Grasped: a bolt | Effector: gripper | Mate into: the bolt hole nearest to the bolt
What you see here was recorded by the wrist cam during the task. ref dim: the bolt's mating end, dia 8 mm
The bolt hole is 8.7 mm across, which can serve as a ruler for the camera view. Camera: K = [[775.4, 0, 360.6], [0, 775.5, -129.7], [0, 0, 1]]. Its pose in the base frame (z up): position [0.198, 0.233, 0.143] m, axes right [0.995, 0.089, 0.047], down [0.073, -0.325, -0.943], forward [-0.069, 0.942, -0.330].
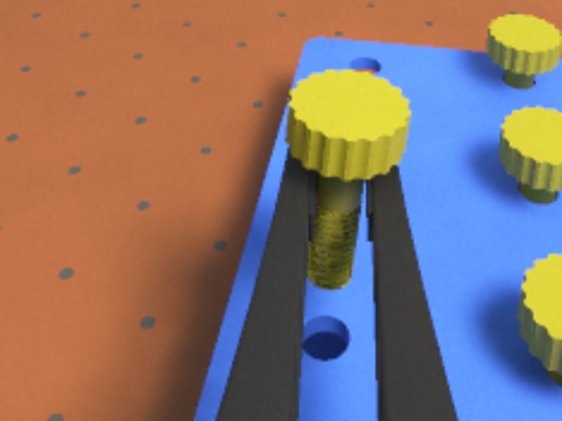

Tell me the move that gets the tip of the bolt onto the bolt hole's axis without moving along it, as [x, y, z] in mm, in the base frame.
[-0.1, -1.4, 0.0]
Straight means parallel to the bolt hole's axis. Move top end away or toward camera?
toward
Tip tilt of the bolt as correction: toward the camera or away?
As correction, the tip should be tilted 2.0° away from the camera.
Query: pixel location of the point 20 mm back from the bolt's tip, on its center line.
[341, 174]
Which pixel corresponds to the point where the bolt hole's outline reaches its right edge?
[350, 338]
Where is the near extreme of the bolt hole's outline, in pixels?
[324, 360]
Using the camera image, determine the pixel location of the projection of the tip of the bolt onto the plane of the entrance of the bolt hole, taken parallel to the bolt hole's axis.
[326, 330]
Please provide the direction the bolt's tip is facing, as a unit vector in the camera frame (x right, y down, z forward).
[-0.11, 0.95, 0.30]
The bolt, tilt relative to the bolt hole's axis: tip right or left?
left
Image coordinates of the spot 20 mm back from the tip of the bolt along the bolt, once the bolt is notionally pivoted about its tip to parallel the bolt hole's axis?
[333, 176]
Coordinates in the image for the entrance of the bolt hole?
[325, 337]
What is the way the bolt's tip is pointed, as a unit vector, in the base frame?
[-0.06, -0.04, -1.00]
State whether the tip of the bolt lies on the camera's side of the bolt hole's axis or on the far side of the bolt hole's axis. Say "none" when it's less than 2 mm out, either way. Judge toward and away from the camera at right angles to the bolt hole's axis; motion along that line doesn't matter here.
none
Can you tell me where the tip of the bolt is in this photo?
[329, 273]
